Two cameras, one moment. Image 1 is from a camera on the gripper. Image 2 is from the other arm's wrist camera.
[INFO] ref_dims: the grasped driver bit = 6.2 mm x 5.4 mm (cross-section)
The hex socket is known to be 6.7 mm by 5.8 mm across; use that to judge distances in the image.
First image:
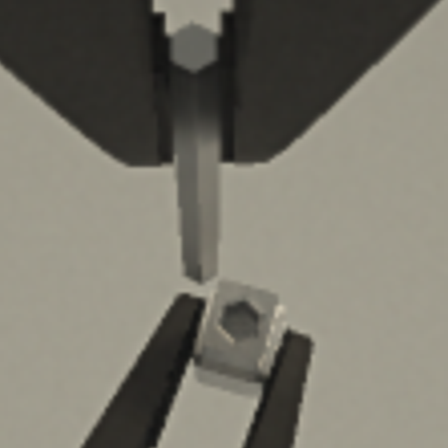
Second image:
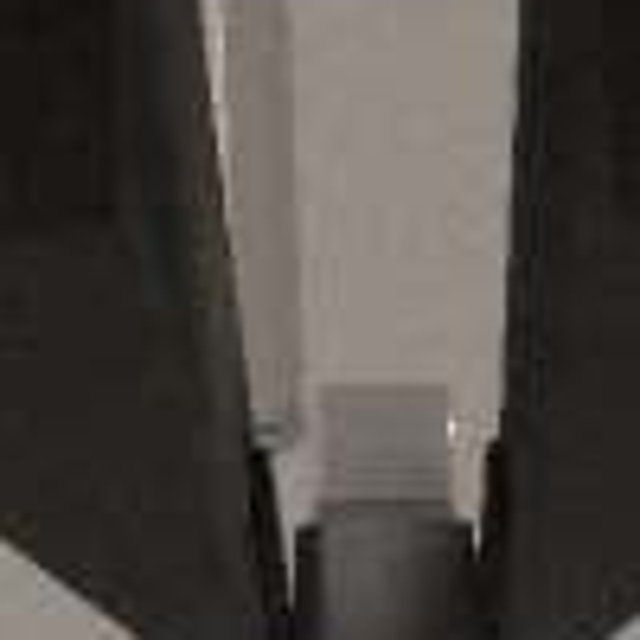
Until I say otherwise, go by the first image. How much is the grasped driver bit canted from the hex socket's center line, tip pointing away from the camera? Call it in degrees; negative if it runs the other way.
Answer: -1
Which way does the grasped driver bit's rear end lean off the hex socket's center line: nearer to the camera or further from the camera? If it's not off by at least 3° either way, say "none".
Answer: none
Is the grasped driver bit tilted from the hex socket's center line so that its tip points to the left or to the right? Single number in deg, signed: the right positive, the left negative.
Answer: 0
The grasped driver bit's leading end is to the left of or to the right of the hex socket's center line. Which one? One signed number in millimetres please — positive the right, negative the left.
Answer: -6
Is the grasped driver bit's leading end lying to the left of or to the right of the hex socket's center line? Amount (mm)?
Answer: 6 mm left
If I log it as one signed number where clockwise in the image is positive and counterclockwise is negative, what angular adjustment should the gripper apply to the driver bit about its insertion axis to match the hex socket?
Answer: 18°
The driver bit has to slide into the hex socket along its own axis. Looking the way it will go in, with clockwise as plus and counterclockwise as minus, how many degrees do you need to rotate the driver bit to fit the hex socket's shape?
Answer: +18°
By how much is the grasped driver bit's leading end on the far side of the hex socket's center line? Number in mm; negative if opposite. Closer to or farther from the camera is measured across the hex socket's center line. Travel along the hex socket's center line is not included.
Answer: 8
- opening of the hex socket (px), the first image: [240, 319]
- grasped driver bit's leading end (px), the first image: [200, 266]
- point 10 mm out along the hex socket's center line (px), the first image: [241, 302]
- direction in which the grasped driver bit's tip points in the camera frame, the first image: [-0.01, 0.22, 0.98]
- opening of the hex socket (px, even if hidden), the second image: [378, 415]
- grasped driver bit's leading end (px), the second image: [265, 444]
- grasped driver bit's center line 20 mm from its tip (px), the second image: [256, 190]
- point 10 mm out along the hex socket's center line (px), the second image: [374, 281]
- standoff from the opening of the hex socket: 0 mm
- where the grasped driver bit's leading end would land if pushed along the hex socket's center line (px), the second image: [265, 447]
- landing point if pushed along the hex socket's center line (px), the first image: [200, 266]
